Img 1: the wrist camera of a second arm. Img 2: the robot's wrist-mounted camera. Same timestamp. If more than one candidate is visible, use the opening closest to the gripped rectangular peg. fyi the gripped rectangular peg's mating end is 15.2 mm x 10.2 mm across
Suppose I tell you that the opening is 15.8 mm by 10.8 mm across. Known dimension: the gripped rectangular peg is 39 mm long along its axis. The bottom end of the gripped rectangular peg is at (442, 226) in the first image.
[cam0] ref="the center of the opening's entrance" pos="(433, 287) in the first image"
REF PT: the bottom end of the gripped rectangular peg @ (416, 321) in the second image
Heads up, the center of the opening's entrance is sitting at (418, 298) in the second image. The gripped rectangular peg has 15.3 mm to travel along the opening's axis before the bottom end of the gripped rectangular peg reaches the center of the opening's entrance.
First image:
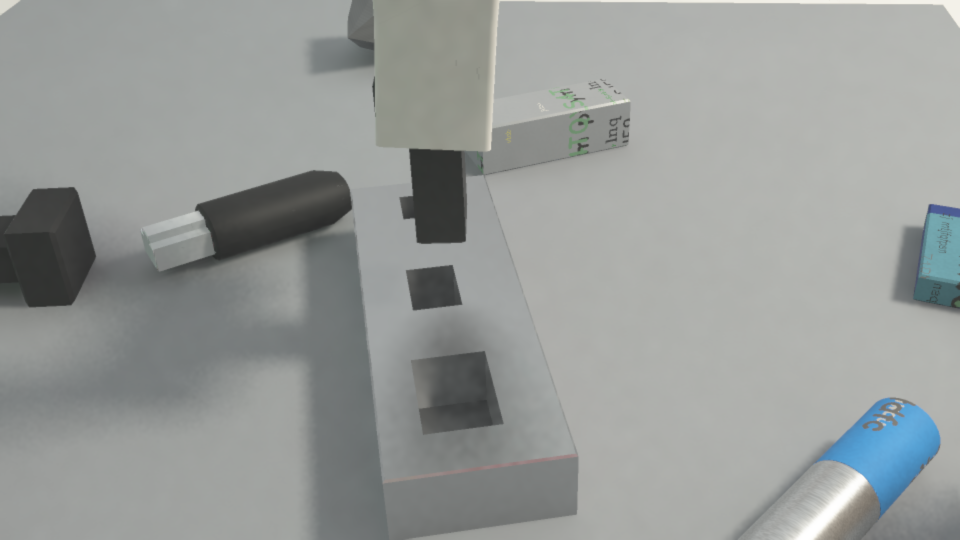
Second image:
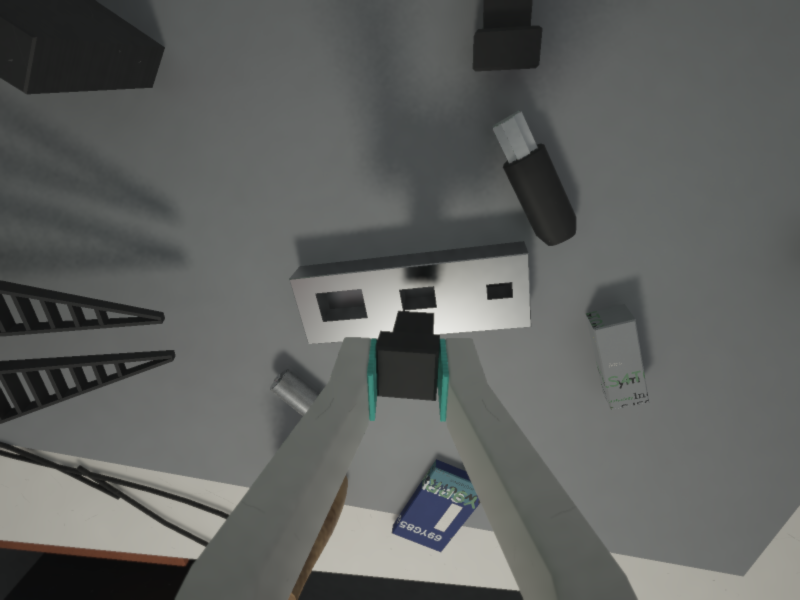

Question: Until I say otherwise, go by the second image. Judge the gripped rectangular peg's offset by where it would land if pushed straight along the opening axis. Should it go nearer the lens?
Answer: Yes

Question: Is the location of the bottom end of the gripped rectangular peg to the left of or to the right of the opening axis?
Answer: Right

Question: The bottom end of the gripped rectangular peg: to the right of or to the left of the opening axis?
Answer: Right

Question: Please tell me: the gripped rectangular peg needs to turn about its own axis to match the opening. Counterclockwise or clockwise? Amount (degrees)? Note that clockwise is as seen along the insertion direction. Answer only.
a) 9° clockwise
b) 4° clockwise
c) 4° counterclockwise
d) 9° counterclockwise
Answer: d

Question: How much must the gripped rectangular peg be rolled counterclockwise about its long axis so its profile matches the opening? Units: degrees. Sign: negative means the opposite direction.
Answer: 9

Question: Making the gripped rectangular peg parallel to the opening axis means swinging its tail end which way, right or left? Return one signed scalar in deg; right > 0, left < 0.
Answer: 0

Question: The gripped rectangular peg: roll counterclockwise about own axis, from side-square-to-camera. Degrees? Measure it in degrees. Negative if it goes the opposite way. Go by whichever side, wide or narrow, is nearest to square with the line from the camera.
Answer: 8

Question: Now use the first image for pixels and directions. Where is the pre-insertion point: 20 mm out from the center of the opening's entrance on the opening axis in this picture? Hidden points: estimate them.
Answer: (427, 209)

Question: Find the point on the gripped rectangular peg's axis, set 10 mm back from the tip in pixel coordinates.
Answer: (440, 185)

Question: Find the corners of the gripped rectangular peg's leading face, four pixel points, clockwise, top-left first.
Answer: (425, 211), (462, 210), (461, 242), (422, 243)

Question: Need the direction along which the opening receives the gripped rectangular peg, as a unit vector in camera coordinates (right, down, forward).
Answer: [0.03, 0.83, 0.56]

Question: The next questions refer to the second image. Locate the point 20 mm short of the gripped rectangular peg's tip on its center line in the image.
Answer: (411, 346)

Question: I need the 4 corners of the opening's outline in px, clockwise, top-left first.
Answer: (398, 289), (434, 286), (437, 307), (402, 310)

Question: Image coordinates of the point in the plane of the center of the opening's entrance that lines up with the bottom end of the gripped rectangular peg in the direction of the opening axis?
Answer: (419, 304)

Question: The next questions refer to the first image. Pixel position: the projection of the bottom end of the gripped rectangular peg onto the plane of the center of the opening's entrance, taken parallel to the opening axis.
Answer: (446, 285)
